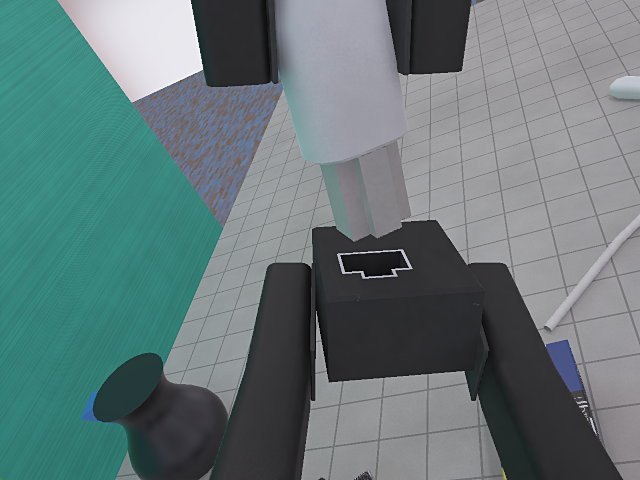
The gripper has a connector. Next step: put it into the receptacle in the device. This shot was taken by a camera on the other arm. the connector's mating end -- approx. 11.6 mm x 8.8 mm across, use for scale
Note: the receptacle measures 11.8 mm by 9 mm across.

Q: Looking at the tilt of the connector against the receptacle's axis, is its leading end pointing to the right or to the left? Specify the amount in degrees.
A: Right, 12°
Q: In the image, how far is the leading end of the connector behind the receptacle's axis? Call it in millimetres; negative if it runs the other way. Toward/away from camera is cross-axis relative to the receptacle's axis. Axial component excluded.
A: -2.8
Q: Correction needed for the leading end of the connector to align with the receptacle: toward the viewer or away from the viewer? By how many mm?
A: Away, 2.8 mm
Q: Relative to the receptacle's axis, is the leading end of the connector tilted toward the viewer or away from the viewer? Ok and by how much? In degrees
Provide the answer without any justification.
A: Away, 3°
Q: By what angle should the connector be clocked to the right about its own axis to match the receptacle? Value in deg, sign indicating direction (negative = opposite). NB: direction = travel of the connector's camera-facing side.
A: -19
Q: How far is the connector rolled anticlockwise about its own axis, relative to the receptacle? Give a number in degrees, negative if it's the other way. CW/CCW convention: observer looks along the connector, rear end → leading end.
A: 19
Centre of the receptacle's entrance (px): x=373, y=261
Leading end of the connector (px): x=373, y=223
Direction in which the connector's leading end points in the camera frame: [0.24, 0.86, 0.45]
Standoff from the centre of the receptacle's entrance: 9.1 mm
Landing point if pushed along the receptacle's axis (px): x=373, y=268
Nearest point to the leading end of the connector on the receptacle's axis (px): x=374, y=217
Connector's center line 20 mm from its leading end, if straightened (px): x=376, y=110
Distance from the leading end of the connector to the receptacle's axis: 2.8 mm
